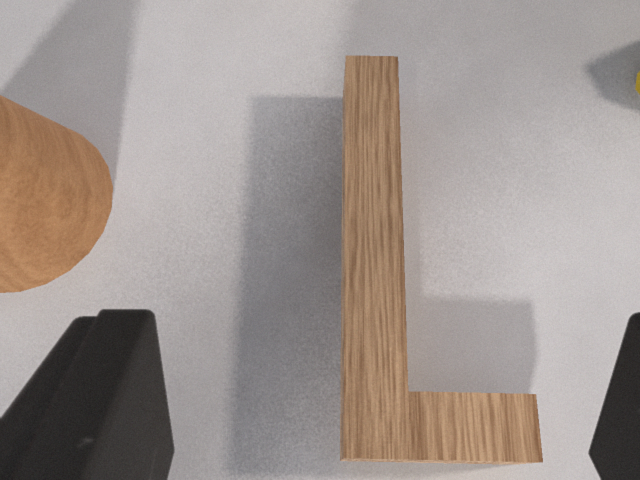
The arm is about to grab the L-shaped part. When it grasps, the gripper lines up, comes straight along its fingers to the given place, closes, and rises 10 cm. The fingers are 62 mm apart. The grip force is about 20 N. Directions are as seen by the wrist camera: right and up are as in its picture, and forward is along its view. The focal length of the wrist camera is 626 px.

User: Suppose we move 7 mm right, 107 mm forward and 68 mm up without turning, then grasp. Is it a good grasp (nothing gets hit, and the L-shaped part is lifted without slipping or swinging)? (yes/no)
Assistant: yes

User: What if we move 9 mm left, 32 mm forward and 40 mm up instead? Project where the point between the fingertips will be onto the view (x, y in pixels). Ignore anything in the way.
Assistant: [322, 139]

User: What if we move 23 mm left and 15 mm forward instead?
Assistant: [234, 365]

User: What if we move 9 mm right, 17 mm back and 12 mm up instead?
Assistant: [483, 316]

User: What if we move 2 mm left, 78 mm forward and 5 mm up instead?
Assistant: [348, 300]
